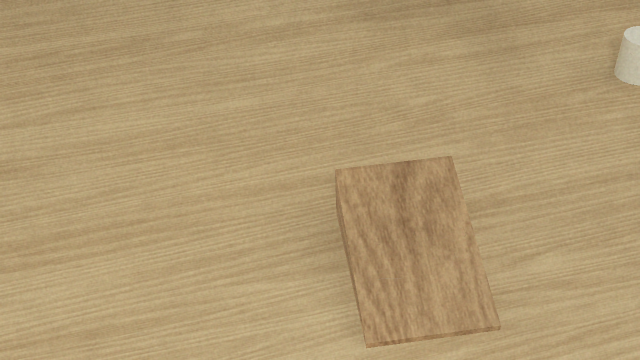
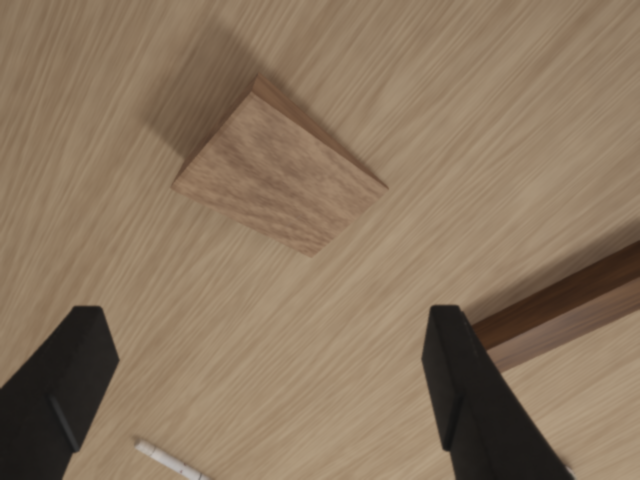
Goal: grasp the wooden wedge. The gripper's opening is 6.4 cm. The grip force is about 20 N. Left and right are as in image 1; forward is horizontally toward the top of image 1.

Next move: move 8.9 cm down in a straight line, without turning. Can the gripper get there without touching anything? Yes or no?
Yes
